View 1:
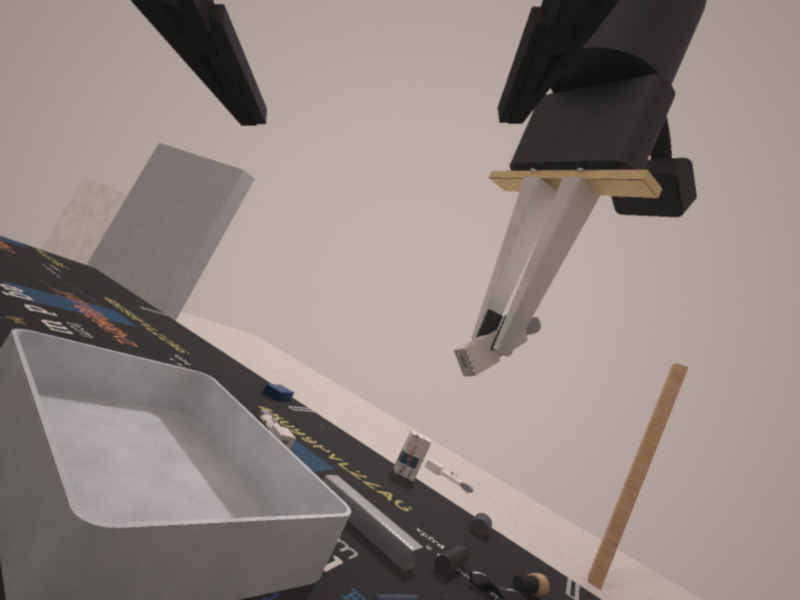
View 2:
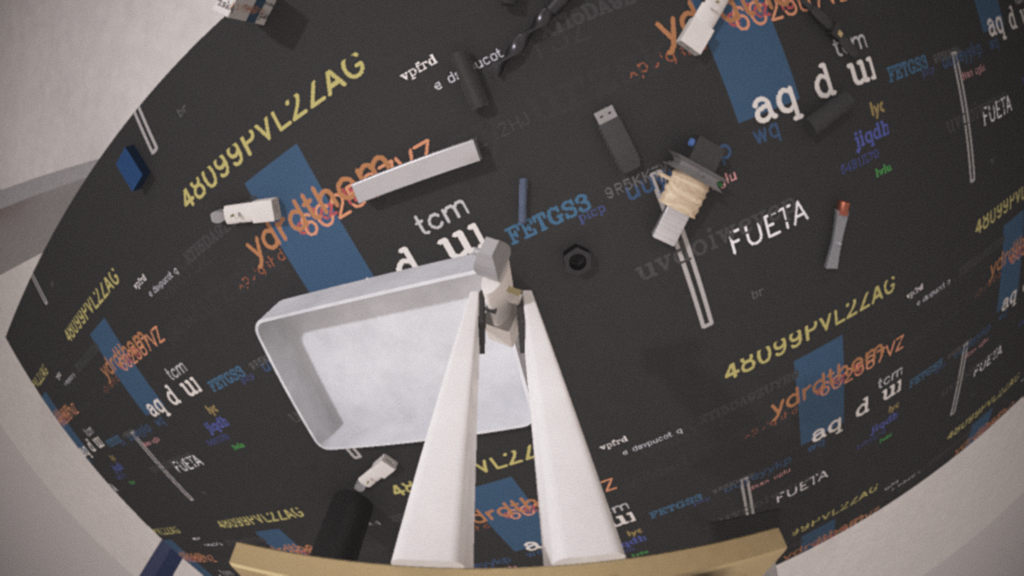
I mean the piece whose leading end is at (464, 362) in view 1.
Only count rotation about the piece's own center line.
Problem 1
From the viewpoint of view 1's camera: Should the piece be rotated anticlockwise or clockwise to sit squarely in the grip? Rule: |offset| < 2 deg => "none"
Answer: Clockwise

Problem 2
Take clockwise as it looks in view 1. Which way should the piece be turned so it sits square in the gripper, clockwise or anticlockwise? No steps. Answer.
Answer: Clockwise

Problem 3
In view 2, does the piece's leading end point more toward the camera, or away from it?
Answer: Away
